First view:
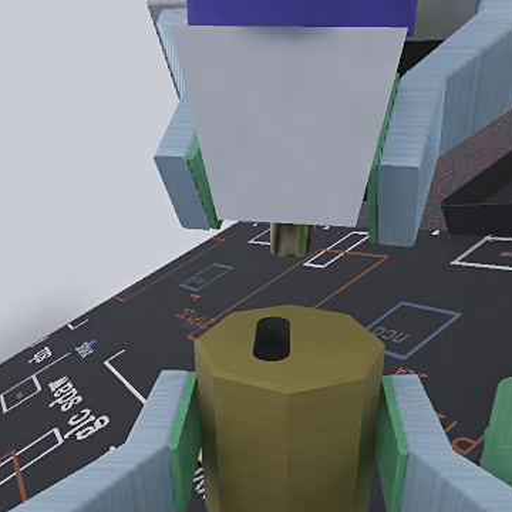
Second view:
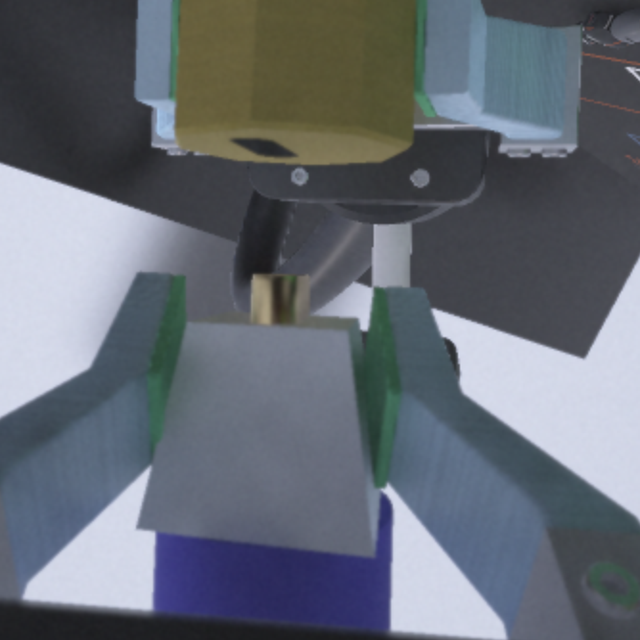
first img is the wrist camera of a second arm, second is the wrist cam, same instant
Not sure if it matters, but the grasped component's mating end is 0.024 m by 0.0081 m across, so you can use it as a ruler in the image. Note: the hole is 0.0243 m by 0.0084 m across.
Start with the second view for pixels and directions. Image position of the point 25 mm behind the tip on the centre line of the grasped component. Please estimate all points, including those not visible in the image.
(278, 413)

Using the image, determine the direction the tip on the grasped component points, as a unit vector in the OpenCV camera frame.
[0.04, -1.00, 0.05]

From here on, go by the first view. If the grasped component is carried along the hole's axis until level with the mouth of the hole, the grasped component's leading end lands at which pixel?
(292, 336)

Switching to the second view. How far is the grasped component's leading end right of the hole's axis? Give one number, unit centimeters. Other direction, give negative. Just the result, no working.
0.43

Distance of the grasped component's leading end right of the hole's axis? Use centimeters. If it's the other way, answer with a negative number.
0.43

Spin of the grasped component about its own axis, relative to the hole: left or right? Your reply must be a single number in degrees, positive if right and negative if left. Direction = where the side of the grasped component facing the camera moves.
7

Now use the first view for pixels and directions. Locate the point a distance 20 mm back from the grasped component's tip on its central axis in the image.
(297, 146)

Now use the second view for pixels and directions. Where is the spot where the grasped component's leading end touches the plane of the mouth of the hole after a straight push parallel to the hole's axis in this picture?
(289, 148)

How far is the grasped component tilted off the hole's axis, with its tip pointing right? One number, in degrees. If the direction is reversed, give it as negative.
-1

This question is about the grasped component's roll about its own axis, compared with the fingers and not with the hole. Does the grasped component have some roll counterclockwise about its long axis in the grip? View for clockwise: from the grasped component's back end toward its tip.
yes

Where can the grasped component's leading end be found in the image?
(282, 274)

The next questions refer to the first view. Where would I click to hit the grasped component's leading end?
(293, 241)

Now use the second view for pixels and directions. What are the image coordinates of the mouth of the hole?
(265, 148)

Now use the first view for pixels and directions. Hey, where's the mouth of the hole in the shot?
(272, 337)

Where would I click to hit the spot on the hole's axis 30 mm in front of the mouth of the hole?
(272, 211)
